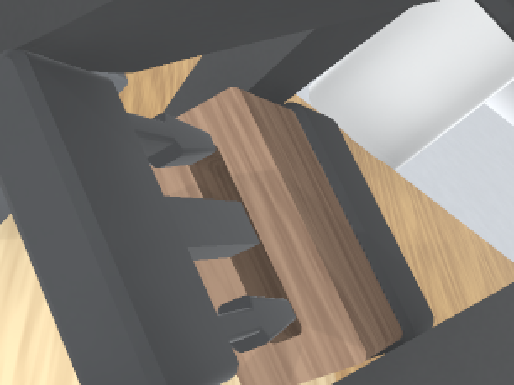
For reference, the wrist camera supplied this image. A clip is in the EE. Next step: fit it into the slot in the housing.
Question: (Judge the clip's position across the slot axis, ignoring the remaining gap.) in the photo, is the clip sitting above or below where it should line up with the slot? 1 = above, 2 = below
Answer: 1
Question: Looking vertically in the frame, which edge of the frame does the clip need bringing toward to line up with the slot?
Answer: The bottom edge
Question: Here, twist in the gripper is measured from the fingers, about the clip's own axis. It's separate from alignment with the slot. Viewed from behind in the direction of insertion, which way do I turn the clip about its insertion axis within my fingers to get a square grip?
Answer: Clockwise
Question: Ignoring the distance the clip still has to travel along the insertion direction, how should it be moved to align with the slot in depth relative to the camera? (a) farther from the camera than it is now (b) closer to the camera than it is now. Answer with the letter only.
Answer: a
